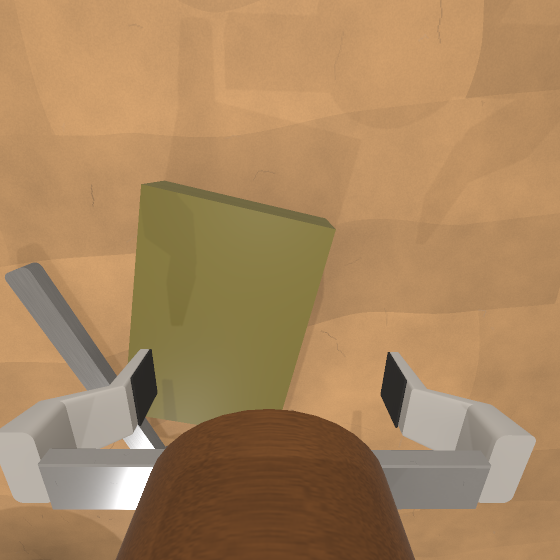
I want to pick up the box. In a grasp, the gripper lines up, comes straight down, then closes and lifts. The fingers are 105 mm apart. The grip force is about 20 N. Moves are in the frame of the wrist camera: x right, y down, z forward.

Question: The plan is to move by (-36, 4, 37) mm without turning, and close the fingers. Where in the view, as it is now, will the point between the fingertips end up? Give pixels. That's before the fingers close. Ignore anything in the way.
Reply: (209, 361)

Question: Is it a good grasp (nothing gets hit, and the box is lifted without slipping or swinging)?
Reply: Yes

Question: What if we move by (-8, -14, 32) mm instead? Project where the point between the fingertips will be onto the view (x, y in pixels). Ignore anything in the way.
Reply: (257, 331)

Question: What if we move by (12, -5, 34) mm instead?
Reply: (293, 346)
